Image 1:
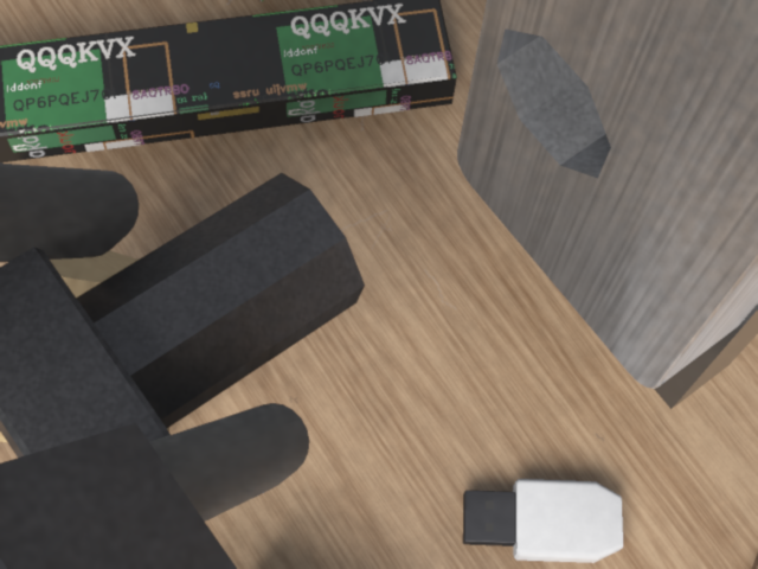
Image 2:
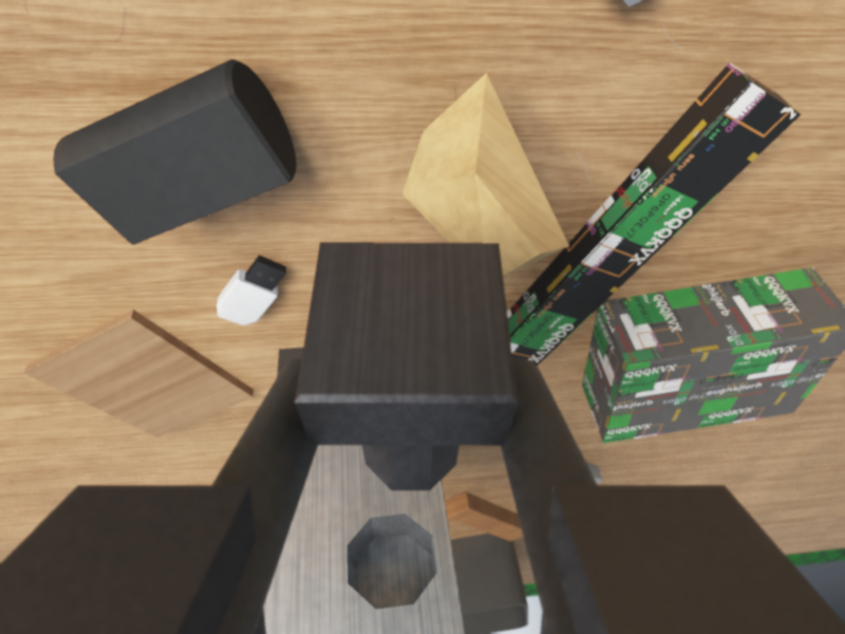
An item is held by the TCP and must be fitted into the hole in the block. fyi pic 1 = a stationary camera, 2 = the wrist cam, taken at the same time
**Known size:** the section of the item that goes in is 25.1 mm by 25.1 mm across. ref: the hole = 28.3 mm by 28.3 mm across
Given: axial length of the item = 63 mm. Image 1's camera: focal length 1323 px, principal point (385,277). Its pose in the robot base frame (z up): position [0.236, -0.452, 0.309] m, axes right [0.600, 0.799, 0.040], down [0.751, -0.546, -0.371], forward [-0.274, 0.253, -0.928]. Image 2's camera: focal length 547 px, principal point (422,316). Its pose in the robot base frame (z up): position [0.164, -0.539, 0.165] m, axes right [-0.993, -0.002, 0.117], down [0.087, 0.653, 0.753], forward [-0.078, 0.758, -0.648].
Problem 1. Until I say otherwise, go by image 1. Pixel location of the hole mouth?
(551,104)
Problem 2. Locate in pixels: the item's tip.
(319,238)
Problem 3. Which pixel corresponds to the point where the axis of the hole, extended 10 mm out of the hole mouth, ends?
(507,134)
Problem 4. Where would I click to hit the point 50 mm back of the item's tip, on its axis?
(76,392)
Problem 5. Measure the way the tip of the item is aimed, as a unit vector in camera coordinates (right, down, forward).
[0.79, -0.52, 0.32]
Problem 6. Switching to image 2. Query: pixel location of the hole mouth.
(391,558)
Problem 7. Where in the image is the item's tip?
(411,446)
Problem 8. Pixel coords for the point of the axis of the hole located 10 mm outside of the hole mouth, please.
(389,548)
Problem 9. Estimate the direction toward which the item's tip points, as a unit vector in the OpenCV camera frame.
[-0.01, 0.60, 0.80]
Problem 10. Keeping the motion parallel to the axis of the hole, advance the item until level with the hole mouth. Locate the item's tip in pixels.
(413,506)
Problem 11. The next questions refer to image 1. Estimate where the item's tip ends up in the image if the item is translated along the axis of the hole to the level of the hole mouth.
(508,113)
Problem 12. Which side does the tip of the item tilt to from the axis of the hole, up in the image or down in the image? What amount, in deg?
Down, 1°
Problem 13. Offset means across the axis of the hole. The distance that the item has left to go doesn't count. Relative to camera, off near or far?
Far
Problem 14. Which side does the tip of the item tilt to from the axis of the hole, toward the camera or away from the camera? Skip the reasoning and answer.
Away
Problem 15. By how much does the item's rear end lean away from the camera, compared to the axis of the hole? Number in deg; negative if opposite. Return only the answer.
-4
